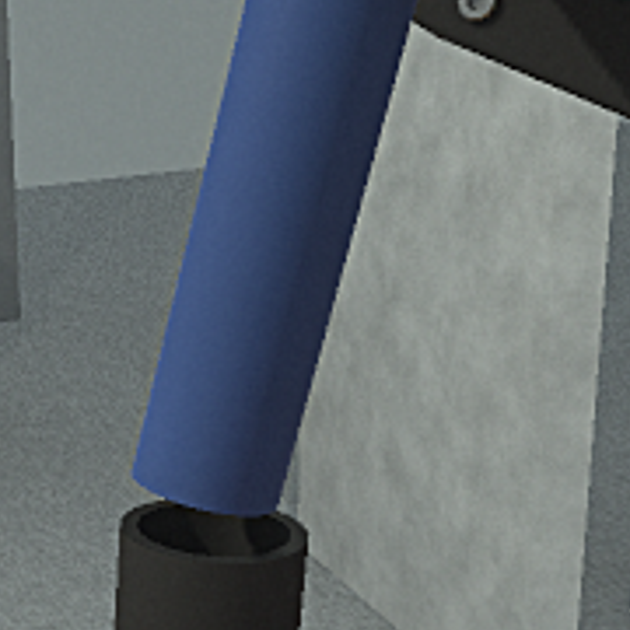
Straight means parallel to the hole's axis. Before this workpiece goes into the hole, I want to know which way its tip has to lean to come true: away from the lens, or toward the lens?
Away from the lens

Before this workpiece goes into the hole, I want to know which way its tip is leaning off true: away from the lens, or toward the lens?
Toward the lens

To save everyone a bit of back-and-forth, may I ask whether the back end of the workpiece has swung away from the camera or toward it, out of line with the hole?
Away

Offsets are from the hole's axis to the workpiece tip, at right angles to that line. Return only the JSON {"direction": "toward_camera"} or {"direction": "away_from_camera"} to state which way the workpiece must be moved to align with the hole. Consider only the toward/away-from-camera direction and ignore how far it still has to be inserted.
{"direction": "away_from_camera"}

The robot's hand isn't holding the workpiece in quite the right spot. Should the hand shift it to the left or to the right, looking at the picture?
It should shift it to the right.

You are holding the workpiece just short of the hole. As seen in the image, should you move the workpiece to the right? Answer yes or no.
Yes

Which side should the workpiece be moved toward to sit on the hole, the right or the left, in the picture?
right

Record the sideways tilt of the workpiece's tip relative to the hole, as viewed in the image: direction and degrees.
Left, 9°
